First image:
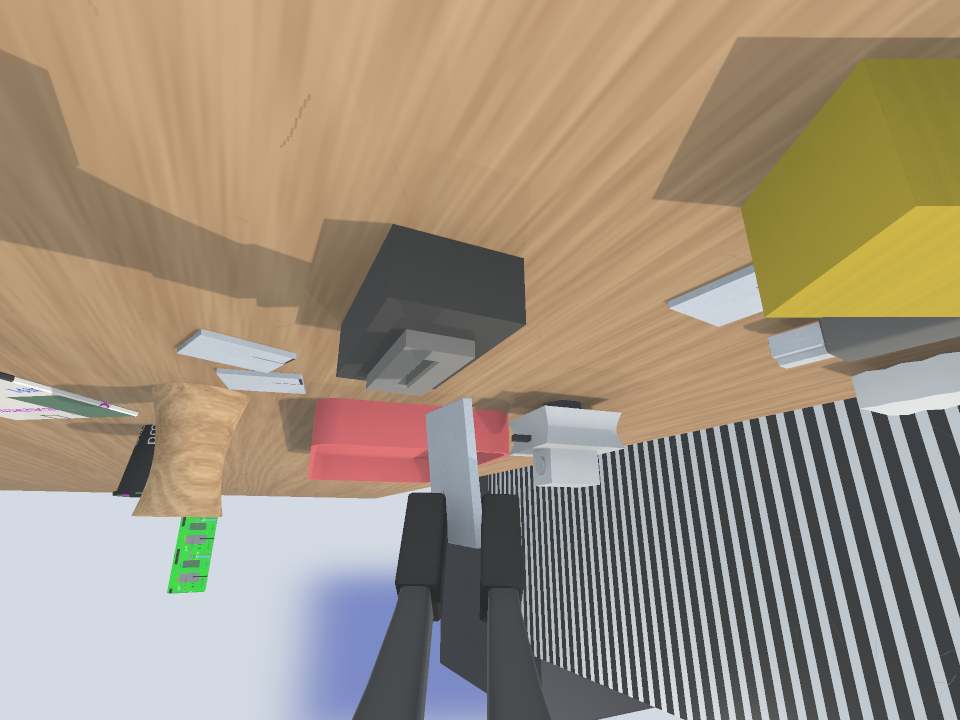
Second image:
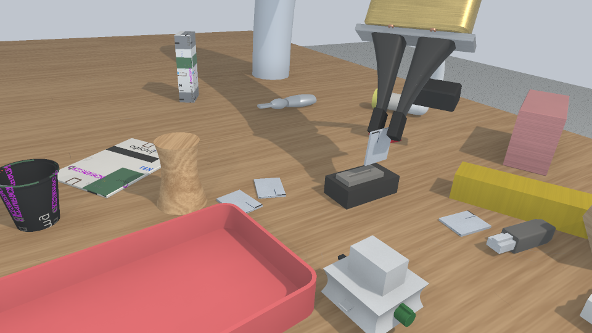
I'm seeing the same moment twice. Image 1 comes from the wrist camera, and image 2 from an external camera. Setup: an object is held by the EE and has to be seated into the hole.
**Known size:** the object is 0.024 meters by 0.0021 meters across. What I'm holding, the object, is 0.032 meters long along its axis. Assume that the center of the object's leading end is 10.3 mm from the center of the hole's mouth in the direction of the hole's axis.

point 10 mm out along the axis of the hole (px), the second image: (361, 162)
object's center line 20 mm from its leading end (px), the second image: (379, 142)

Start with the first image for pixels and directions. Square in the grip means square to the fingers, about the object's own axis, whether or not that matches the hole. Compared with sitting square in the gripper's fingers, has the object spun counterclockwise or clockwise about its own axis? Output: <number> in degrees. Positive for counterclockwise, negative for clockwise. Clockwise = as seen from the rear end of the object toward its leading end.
-27
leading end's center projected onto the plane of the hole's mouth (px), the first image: (447, 366)

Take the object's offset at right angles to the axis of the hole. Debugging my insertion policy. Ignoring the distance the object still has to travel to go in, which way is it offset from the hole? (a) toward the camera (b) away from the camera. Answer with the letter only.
a
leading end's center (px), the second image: (375, 162)
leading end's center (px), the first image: (446, 406)
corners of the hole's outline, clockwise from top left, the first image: (396, 386), (425, 360), (436, 362), (406, 387)
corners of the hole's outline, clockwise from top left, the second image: (348, 175), (370, 169), (372, 170), (350, 176)
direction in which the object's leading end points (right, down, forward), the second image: [-0.07, 0.83, 0.56]

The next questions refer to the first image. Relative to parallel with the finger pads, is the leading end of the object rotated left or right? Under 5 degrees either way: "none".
left
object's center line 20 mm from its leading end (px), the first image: (453, 489)
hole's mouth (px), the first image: (414, 375)
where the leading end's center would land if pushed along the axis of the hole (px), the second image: (373, 172)

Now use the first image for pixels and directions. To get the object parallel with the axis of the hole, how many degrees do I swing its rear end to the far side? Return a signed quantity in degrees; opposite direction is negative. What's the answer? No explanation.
-5
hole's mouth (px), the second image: (360, 173)
